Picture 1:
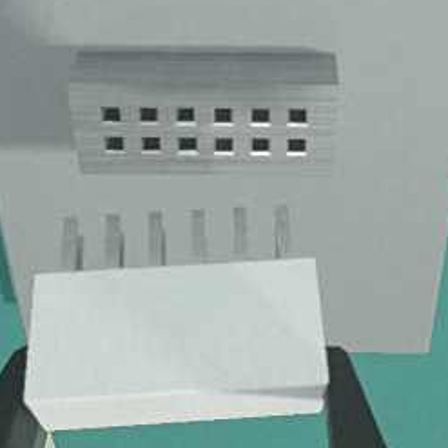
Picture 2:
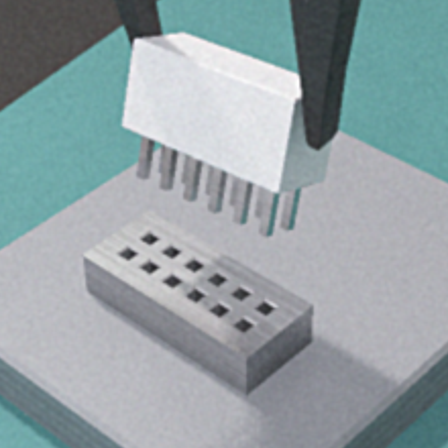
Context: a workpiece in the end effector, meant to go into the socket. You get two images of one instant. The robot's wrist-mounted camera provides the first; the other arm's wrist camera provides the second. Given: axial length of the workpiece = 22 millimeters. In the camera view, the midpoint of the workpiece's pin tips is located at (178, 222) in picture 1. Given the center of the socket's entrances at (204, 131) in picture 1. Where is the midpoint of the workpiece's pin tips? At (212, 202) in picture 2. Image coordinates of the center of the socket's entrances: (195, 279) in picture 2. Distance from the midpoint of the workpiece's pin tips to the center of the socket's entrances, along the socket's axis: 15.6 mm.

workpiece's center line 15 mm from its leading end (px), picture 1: (179, 342)
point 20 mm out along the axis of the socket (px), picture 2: (191, 180)
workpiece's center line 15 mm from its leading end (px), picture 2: (227, 109)
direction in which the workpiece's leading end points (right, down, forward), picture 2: [-0.15, 0.94, 0.32]
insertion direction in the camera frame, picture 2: [0.03, 0.80, 0.60]
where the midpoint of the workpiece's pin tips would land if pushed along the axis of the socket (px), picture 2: (215, 278)
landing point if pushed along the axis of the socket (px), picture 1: (188, 143)
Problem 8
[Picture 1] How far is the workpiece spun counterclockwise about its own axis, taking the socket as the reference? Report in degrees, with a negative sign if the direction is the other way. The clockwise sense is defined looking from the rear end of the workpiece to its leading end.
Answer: 0.0
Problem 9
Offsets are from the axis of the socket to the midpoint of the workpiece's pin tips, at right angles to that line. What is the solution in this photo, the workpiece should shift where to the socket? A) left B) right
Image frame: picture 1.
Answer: B
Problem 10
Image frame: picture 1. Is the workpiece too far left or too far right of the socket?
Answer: left
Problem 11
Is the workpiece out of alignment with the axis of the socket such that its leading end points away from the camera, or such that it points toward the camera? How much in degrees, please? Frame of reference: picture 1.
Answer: 19.4° toward
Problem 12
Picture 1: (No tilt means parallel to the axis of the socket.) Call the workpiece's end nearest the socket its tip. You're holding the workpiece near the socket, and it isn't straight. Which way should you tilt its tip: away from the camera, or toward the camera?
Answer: away
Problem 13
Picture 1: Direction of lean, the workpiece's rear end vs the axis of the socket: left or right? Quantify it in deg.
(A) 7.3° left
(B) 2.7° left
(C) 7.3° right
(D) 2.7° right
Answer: C
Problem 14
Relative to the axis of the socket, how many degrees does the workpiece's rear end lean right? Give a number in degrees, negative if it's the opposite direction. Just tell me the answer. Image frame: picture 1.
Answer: 7.3
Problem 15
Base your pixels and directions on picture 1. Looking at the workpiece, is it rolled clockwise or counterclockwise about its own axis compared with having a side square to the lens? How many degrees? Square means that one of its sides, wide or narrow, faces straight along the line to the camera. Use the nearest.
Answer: 3.2° counterclockwise
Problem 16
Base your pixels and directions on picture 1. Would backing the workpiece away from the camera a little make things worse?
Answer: Yes
